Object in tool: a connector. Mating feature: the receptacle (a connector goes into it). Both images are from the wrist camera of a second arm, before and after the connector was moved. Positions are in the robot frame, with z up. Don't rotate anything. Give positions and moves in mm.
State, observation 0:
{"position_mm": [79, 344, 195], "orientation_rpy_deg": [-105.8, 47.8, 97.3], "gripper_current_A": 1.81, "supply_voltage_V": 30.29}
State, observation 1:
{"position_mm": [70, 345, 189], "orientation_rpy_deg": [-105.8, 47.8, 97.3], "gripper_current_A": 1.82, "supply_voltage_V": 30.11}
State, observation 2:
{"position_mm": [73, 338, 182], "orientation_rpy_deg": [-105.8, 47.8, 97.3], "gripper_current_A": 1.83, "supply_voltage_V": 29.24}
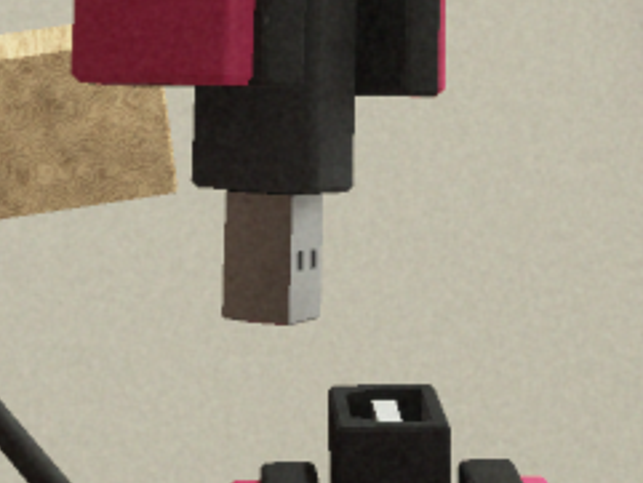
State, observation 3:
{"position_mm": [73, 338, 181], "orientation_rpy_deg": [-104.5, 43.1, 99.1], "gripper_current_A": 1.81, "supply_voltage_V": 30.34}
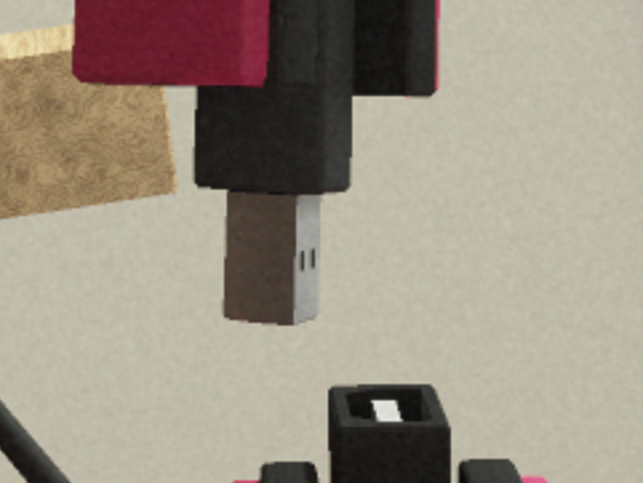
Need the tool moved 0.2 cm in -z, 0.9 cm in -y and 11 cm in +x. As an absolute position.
[183, 329, 179]
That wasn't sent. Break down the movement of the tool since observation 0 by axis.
[-6, -6, -14]
